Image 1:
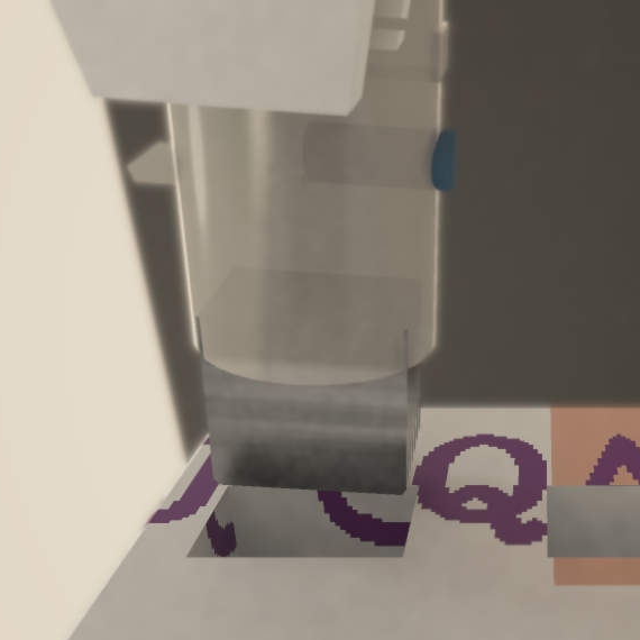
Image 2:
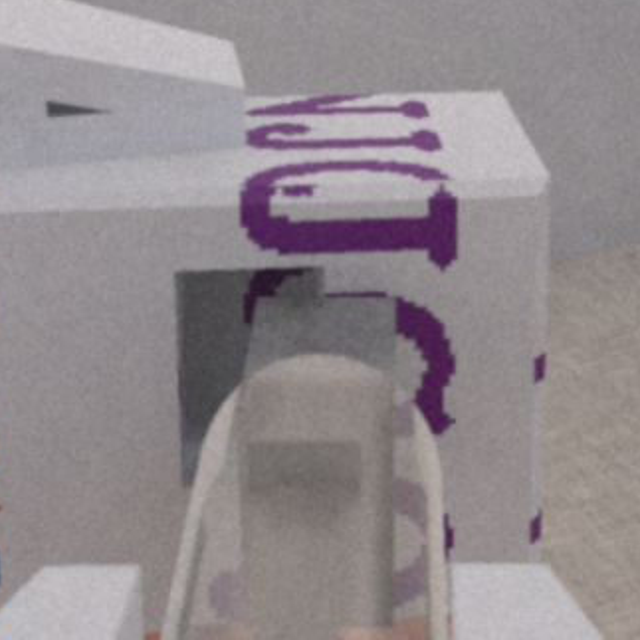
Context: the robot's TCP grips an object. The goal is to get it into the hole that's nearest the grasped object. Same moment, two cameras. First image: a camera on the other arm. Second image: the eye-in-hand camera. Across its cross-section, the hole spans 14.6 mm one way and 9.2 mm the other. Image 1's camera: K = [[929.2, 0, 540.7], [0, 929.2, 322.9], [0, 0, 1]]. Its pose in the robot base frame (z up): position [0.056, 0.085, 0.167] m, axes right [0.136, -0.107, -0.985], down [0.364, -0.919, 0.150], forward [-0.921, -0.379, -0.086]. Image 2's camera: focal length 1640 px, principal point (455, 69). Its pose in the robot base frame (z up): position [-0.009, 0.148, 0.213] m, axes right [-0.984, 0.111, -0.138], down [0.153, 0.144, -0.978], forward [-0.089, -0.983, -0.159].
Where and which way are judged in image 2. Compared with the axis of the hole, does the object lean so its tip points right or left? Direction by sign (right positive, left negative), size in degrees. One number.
6

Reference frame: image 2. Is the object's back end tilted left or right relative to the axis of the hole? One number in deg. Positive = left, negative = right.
6

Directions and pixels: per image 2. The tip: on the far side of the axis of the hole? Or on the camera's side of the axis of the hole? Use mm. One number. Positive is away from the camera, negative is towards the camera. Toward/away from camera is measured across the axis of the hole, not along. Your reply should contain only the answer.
0.3

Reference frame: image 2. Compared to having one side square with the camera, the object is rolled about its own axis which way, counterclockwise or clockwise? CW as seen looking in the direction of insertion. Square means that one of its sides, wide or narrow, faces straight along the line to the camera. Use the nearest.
counterclockwise

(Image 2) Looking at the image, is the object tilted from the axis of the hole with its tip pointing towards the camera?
yes

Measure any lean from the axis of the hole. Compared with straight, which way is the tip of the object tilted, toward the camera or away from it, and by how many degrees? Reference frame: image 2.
Toward the camera, 4°

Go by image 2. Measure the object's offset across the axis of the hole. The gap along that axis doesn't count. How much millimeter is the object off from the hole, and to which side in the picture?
4.6 mm to the right

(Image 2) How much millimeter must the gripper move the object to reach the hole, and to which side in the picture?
4.6 mm to the left
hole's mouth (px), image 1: (309, 519)
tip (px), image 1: (322, 458)
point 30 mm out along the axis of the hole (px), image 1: (264, 94)
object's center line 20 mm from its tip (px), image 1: (311, 208)
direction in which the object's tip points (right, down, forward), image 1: [-0.07, 0.89, 0.45]
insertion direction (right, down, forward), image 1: [0.00, 0.93, 0.37]
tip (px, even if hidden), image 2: (328, 393)
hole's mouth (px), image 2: (252, 378)
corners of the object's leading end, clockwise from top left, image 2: (262, 297), (392, 297), (391, 485), (266, 485)
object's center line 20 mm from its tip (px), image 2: (310, 595)
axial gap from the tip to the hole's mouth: 2.4 mm
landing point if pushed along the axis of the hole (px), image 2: (326, 377)
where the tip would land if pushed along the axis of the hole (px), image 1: (325, 485)

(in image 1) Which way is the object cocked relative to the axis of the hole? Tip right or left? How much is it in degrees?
left, 2 degrees

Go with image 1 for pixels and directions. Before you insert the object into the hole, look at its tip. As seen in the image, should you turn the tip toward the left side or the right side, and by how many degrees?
The right side, 2 degrees
